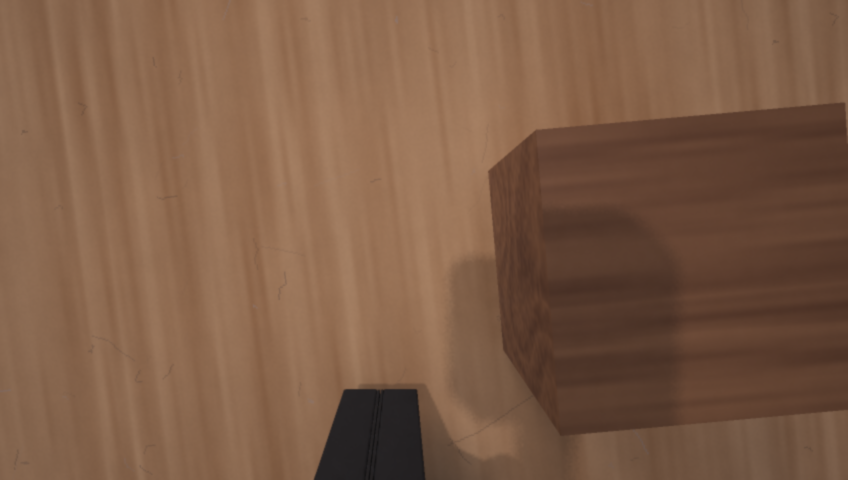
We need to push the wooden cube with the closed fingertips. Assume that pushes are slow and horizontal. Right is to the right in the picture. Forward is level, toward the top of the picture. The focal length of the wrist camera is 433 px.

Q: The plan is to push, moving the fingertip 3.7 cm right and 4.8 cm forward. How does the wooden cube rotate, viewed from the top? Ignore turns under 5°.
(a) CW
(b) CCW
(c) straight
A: a

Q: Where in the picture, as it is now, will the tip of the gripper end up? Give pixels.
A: (532, 212)

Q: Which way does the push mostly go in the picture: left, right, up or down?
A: up

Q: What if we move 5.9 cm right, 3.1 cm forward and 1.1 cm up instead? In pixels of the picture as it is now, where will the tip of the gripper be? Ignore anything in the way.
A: (648, 289)

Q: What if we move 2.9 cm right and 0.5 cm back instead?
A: (498, 429)

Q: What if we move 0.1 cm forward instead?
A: (381, 405)
